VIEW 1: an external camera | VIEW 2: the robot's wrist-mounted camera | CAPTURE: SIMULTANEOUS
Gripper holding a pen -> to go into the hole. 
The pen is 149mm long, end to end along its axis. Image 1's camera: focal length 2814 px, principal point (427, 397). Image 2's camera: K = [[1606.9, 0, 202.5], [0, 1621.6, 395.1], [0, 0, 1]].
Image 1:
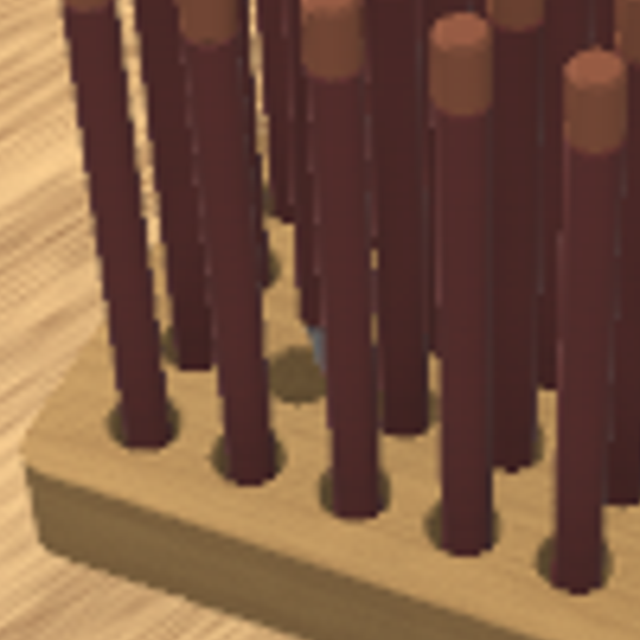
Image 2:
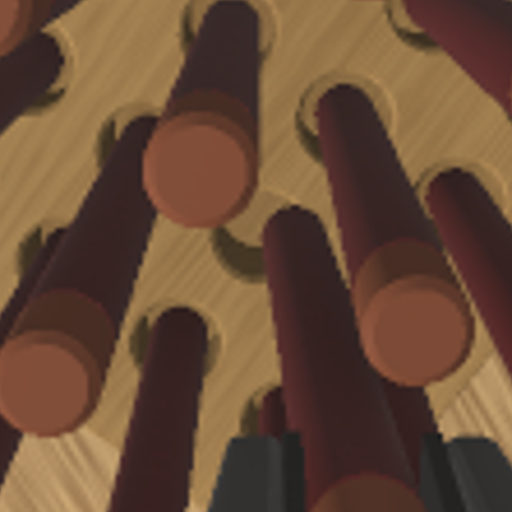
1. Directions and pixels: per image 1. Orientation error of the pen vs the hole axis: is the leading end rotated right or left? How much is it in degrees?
Unclear from this view: probably between 24 degrees left and 5 degrees right. I'd look again from closer, or from another side.

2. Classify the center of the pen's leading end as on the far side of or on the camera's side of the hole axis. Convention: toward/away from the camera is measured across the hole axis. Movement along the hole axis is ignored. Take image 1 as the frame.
Camera's side

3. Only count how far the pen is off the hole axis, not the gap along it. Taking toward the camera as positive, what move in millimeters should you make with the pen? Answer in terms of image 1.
-4 mm

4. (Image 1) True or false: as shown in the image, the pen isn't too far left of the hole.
True

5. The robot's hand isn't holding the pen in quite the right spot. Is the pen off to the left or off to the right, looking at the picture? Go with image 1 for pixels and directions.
It's off to the right.

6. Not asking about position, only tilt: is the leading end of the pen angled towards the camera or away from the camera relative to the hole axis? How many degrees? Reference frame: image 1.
Unclear from this view: probably between 16 degrees towards and 13 degrees away. A closer look or another angle would help.
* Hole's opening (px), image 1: (299, 375)
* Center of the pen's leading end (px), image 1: (323, 369)
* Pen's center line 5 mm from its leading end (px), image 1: (323, 353)
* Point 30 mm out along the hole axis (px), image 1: (292, 270)
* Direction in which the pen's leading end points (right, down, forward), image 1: [-0.01, 0.64, 0.77]
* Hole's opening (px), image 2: (260, 235)
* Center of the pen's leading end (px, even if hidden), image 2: (288, 216)
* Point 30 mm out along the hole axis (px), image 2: (259, 279)
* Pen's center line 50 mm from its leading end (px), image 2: (306, 288)
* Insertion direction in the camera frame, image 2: [0.04, -0.30, 0.95]
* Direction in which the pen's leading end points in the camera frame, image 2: [0.01, -0.29, 0.96]
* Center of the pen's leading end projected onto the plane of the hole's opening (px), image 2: (288, 210)
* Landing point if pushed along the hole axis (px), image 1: (324, 387)
